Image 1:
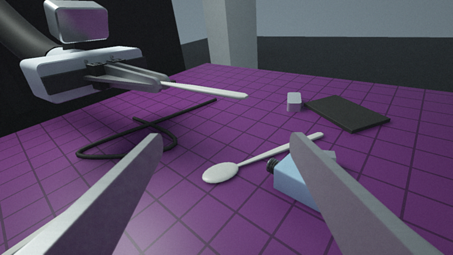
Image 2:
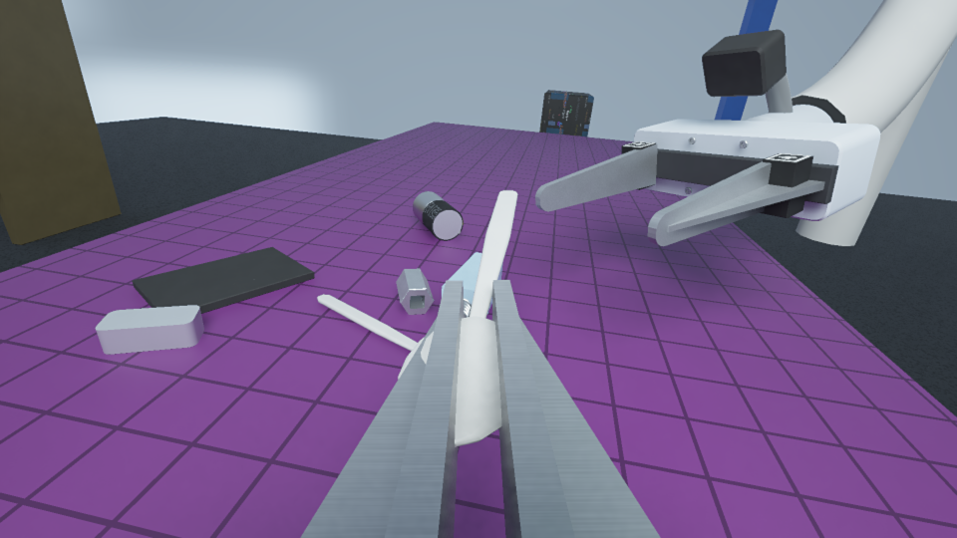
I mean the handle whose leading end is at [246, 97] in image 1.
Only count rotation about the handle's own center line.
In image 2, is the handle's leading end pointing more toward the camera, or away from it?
Away
